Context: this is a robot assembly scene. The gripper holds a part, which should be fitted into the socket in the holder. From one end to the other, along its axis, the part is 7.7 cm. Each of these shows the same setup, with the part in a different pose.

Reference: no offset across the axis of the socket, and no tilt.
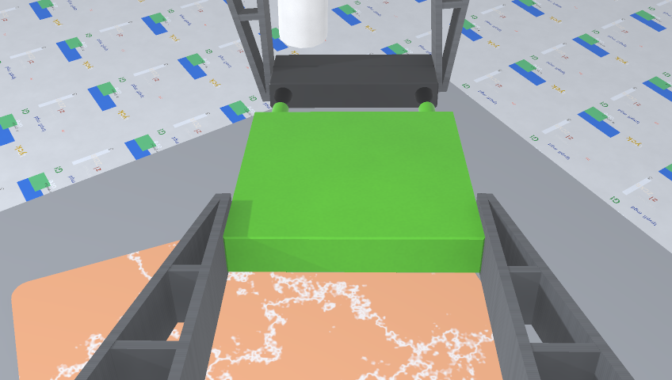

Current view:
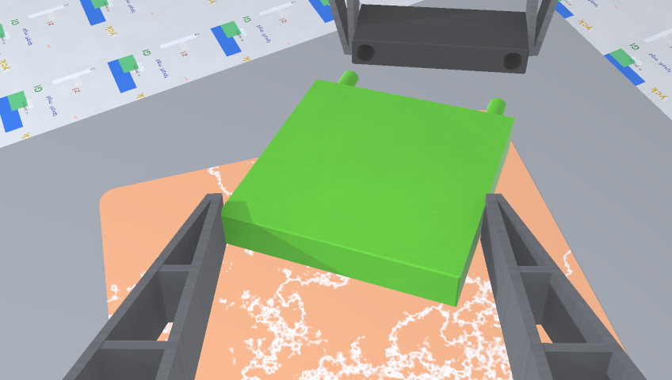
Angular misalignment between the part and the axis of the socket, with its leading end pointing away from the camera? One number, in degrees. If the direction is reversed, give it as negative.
0.5
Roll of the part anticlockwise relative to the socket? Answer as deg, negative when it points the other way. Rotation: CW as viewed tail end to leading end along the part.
0.0
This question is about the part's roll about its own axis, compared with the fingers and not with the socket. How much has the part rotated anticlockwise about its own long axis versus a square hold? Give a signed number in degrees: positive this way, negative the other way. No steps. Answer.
0.5
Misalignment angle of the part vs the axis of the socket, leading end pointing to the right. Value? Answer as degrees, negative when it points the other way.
12.6
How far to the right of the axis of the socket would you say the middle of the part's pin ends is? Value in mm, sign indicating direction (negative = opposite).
-3.9
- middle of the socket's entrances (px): (438, 57)
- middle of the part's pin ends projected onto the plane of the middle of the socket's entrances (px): (425, 64)

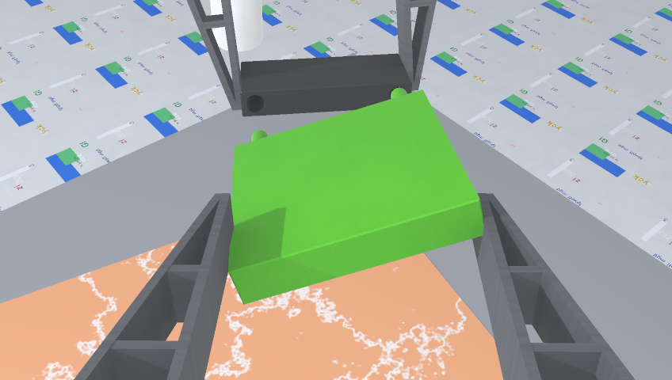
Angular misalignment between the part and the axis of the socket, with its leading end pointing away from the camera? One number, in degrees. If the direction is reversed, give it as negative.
2.3
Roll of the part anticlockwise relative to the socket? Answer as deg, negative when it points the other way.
14.9
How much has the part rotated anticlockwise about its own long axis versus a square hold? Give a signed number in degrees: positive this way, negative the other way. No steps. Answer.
15.2
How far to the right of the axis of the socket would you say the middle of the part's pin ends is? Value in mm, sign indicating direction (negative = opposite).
-0.6
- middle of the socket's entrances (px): (327, 99)
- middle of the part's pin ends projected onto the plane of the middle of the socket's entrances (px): (327, 108)

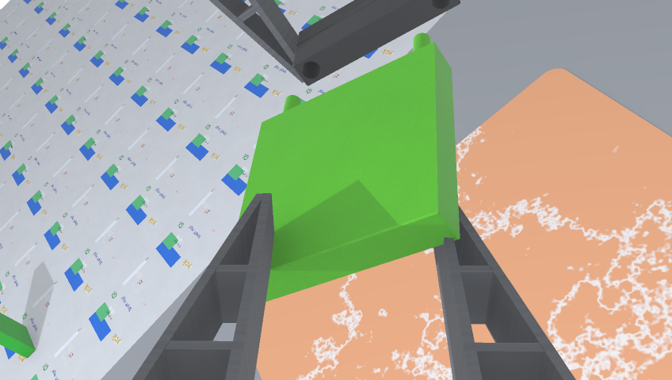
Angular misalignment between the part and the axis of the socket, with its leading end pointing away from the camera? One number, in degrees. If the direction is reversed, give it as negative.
-8.0
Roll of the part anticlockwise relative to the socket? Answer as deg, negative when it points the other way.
0.2
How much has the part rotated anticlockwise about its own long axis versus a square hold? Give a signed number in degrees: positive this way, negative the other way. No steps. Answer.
32.0
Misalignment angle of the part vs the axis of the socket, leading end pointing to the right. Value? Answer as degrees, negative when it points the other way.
2.2
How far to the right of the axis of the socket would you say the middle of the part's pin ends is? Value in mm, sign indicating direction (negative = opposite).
-5.6
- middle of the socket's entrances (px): (373, 35)
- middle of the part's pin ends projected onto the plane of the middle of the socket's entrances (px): (355, 57)

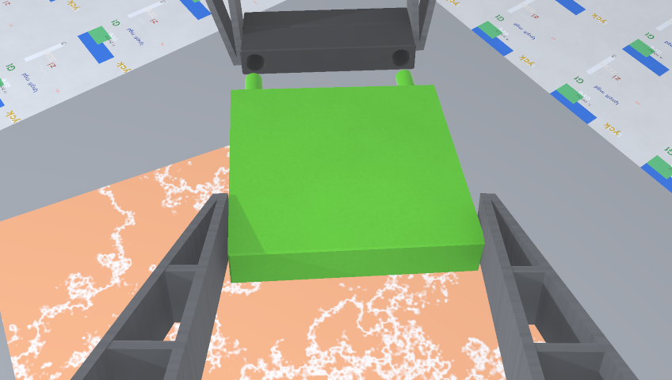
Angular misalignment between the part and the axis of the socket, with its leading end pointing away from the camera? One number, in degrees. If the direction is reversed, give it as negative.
-0.9
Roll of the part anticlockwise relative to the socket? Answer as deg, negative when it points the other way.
-2.8
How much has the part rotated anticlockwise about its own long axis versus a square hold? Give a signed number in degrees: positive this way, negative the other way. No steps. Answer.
-3.2
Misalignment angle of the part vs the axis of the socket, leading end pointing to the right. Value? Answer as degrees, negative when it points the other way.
-3.1
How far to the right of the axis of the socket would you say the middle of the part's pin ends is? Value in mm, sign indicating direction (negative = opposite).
0.0
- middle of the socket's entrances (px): (328, 60)
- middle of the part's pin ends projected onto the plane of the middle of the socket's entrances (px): (328, 60)

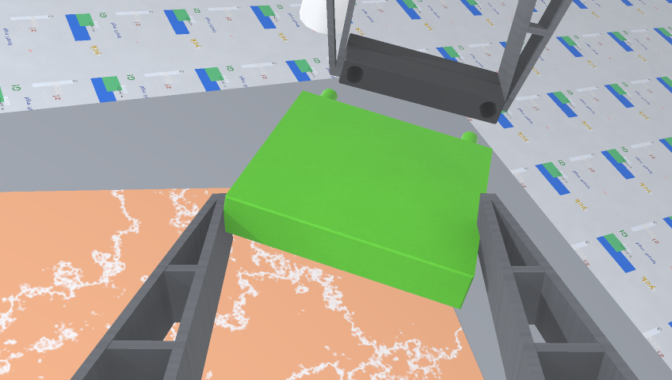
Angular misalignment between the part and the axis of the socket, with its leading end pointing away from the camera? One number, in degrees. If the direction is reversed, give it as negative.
2.0
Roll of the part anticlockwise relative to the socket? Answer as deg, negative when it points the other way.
2.2
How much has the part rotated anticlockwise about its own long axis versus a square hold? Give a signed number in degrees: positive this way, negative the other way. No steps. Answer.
-12.7
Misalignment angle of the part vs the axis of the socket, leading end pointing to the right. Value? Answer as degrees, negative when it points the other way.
9.4
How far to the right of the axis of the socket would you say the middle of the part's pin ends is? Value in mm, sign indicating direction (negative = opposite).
-7.6
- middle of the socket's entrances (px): (421, 92)
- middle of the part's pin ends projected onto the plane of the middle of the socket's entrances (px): (399, 96)

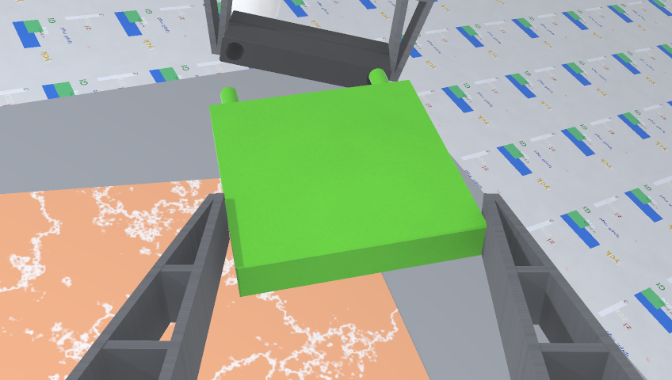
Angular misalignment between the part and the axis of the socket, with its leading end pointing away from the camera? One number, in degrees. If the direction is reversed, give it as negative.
-7.1
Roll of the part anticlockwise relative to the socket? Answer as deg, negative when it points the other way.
12.8
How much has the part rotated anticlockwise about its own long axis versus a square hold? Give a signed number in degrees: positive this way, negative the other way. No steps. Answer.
-1.2
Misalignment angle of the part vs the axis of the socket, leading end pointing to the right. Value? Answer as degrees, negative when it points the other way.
-15.4
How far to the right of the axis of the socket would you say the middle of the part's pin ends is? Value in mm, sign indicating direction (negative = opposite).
0.2
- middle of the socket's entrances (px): (305, 66)
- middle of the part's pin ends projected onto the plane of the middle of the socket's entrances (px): (306, 66)

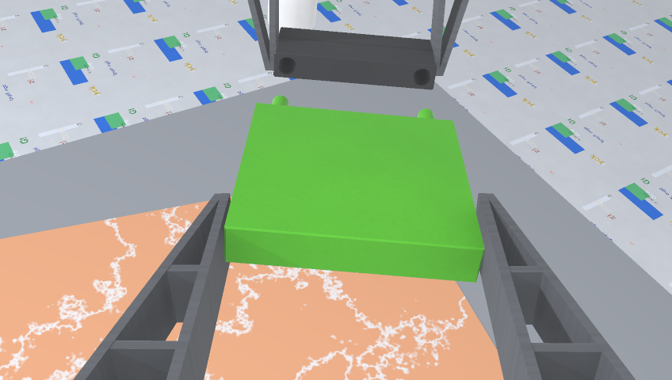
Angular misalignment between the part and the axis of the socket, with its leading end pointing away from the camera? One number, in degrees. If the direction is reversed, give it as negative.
0.0
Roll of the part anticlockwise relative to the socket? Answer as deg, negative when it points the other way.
-0.5
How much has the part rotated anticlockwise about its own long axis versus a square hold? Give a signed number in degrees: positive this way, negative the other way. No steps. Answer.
-5.9
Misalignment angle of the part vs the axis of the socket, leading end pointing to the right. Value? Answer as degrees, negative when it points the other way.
0.0
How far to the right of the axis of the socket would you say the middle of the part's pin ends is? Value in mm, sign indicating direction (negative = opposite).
-0.5
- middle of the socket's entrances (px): (354, 71)
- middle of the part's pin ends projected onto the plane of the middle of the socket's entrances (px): (353, 79)
